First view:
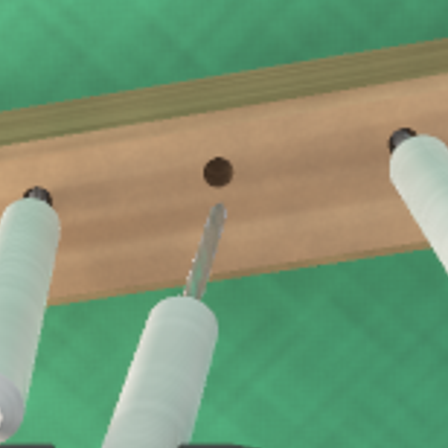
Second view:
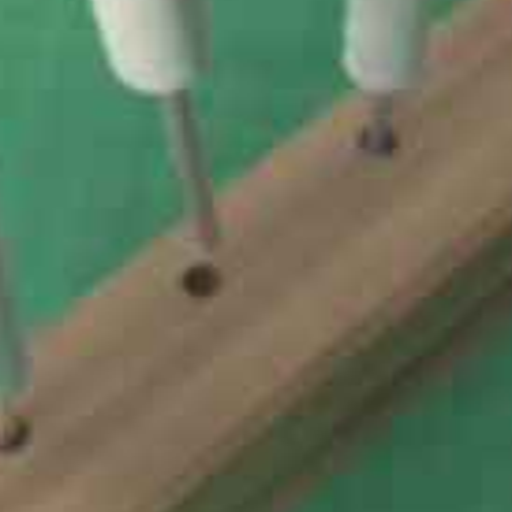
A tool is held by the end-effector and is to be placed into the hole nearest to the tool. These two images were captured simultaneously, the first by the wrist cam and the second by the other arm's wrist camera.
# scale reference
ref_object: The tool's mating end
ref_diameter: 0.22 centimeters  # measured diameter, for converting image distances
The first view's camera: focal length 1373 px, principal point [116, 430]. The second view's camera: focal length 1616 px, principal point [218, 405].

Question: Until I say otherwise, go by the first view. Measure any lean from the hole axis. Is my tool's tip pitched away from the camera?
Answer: No.
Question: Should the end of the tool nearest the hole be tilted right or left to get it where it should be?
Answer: left
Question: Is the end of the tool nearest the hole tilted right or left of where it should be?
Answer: right
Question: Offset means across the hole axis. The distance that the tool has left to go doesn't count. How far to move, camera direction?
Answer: 2.1 mm toward the camera.
